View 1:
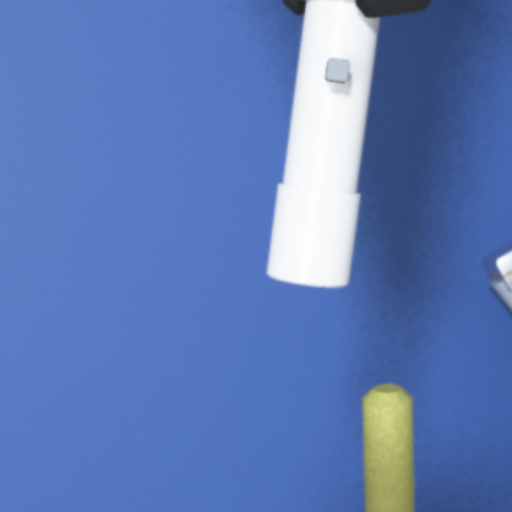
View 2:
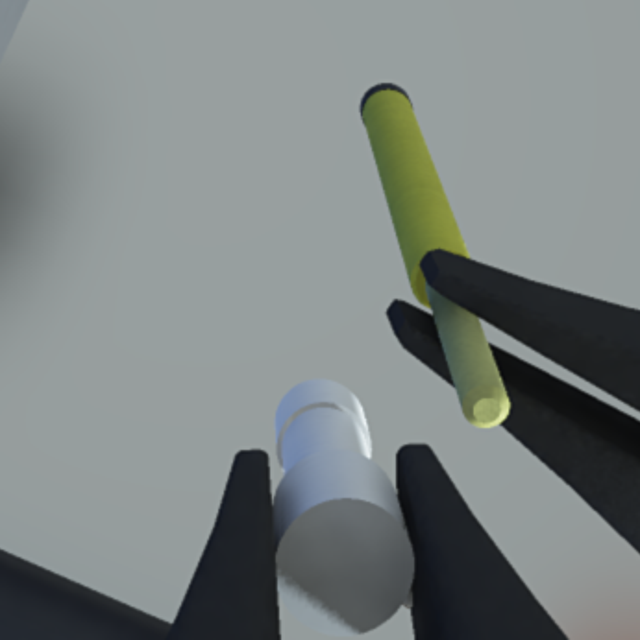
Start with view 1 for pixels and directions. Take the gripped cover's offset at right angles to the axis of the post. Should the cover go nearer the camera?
Yes

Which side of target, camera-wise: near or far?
Far.

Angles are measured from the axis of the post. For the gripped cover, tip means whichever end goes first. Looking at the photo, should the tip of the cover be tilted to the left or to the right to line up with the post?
To the right.

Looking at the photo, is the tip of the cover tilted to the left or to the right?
To the left.

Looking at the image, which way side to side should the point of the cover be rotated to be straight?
Right

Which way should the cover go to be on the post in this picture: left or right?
right

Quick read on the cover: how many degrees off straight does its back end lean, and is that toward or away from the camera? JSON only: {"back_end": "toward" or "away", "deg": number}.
{"back_end": "away", "deg": 7}
